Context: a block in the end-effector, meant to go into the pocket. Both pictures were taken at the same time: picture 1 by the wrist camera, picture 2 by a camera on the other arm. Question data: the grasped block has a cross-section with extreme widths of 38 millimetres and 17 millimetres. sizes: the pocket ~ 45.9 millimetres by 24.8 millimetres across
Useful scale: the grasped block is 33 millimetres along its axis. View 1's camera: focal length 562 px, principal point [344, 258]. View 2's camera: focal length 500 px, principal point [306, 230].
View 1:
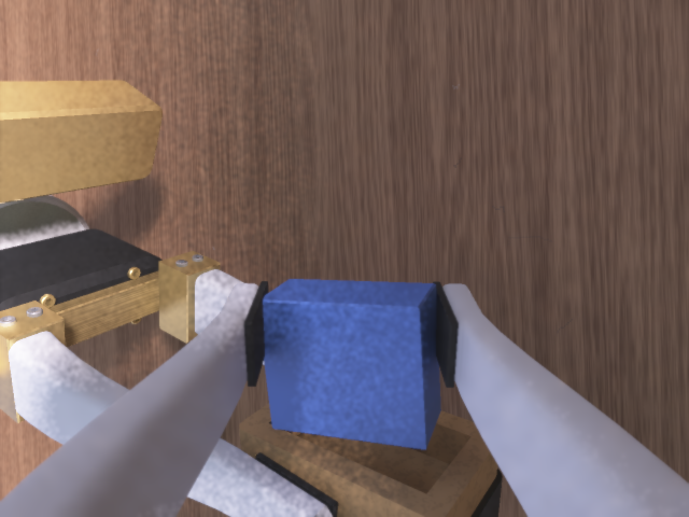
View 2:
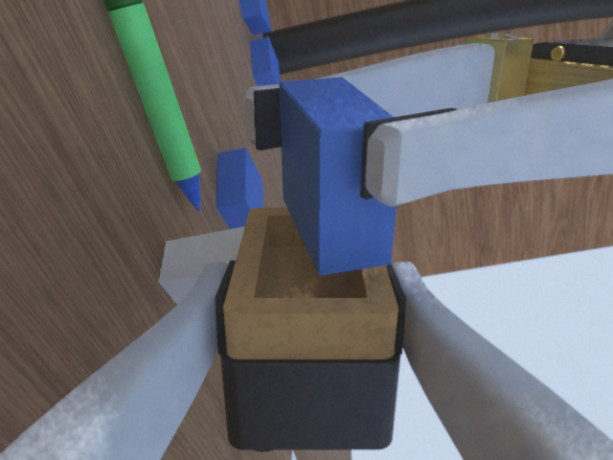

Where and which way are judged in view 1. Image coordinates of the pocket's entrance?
[367, 429]
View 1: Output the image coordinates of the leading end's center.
[357, 421]
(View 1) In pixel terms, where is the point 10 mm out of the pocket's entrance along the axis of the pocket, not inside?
[368, 395]
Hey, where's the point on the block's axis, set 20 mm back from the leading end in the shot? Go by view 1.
[351, 345]
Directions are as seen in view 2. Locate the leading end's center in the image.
[331, 229]
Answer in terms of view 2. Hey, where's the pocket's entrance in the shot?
[309, 249]
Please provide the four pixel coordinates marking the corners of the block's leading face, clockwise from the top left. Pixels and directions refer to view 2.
[285, 201], [339, 194], [388, 265], [320, 275]
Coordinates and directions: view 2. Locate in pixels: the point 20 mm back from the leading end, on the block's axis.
[332, 156]
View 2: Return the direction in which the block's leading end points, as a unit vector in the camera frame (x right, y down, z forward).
[0.01, 0.86, 0.51]
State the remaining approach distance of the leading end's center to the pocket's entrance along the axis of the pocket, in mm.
5.7 mm
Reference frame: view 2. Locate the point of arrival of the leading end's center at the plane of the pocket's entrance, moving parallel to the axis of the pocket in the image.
[330, 249]
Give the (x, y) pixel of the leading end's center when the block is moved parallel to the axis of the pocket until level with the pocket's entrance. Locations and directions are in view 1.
[357, 440]
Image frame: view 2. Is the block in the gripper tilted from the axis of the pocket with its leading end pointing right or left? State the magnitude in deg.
0.2 deg right
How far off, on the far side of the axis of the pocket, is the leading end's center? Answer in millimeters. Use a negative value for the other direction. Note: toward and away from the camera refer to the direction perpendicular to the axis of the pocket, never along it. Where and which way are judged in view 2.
+0.4
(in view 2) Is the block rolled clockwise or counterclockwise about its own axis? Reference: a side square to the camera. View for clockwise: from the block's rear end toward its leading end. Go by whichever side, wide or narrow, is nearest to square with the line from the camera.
Counterclockwise
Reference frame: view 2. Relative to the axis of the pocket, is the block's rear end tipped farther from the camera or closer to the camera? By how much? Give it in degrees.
5.9 deg closer
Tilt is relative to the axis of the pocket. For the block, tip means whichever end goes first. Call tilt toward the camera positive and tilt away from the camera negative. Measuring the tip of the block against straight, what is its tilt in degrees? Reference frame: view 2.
-5.9°
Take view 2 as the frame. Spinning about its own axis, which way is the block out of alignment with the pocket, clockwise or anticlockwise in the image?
It's out anticlockwise.
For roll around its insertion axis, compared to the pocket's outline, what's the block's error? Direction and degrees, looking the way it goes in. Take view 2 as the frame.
Counterclockwise 14.4°
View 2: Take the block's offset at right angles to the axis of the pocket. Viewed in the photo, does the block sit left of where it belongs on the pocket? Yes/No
No
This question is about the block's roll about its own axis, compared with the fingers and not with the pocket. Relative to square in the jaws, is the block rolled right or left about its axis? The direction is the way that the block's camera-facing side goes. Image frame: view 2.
Left
